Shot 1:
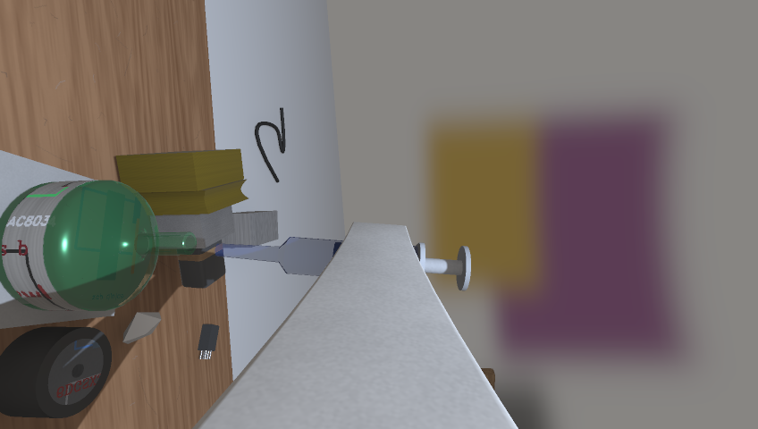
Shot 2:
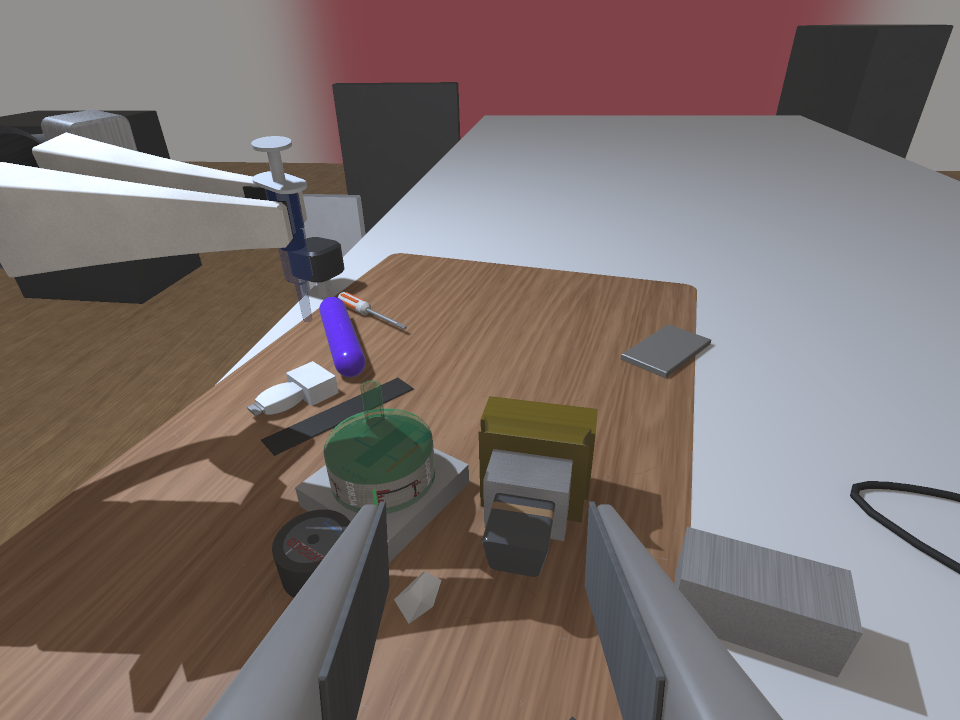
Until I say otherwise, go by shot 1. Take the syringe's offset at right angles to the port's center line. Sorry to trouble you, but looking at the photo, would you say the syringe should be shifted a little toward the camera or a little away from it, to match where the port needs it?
away
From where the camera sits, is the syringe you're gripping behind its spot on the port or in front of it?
In front
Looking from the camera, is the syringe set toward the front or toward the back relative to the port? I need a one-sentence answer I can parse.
It is set toward the front.
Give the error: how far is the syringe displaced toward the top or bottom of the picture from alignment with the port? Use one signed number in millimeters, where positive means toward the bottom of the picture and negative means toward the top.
+3 mm
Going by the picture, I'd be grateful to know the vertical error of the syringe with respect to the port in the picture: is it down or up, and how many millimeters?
Down, 3 mm
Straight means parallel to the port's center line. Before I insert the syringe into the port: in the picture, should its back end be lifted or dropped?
Lifted
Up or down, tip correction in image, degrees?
Down 5°
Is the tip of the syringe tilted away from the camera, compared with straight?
No
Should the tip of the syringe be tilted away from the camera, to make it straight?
Yes
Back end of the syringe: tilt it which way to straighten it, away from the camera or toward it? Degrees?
Toward the camera, 6°
